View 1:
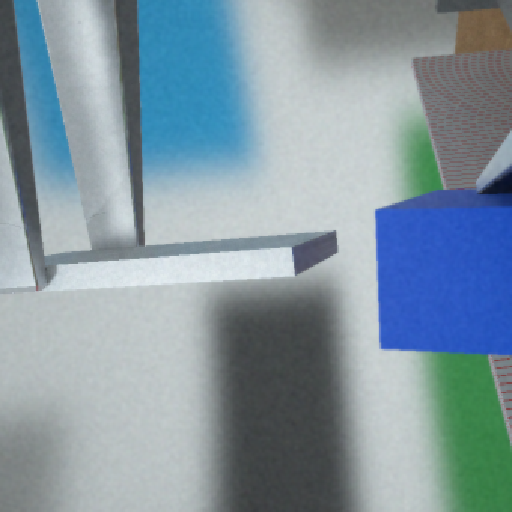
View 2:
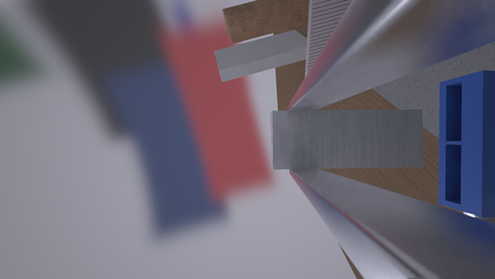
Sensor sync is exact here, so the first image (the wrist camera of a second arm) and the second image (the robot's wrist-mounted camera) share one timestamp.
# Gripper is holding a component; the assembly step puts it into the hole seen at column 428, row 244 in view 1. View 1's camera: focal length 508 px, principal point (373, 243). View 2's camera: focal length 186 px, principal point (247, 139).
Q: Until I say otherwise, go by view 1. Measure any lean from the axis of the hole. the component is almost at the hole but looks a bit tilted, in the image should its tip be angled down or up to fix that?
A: its tip should be angled down.

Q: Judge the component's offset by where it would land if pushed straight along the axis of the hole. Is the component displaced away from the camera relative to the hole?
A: No

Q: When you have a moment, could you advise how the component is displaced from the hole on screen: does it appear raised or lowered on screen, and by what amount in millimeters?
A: Lowered, 2 mm

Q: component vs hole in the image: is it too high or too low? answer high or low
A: low

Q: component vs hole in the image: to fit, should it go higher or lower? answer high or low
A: high
